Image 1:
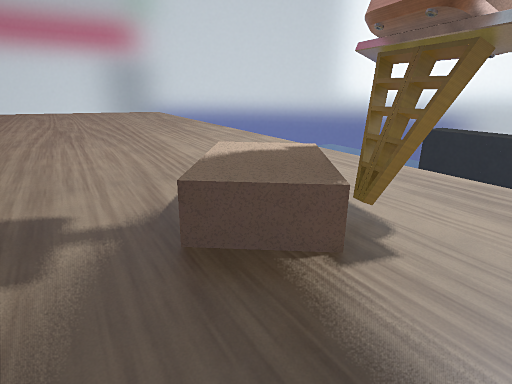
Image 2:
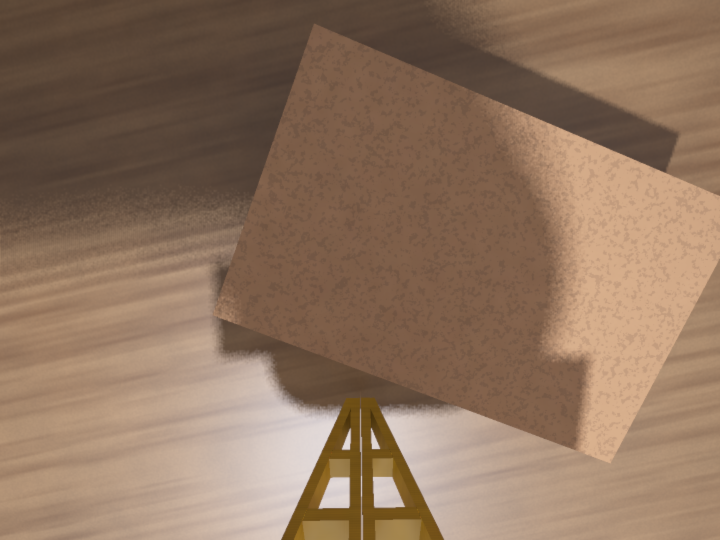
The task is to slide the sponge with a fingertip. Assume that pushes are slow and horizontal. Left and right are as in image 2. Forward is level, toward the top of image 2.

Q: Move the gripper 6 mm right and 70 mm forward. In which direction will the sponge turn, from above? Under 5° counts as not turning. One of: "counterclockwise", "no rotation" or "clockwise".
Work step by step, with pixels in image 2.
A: The push goes from [360, 406] to [380, 176].
In image 2, it goes mostly up.
The center of mass is at [459, 255]. Projected to the push's height, it's at [452, 252].
The push's line passes left of the center of mass.
Pushing up, left of the center of mass, turns it clockwise.
Answer: clockwise

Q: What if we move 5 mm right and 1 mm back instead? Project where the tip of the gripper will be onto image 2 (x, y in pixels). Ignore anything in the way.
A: [376, 409]
